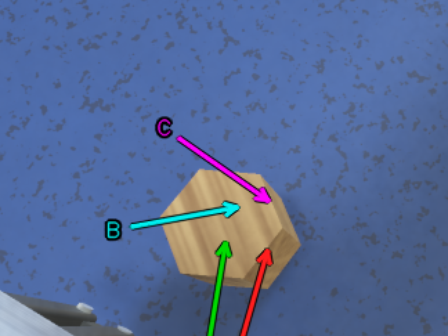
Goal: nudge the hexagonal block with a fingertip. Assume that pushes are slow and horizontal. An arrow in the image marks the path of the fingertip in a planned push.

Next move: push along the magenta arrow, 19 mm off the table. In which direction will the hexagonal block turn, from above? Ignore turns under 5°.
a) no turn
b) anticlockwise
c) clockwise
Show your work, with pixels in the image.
The push goes from (179, 138) to (268, 200).
In the image, it goes mostly right.
The center of mass is at (235, 232).
The push's line passes above the center of mass.
Pushing right, above the center of mass, turns it clockwise.
Answer: c
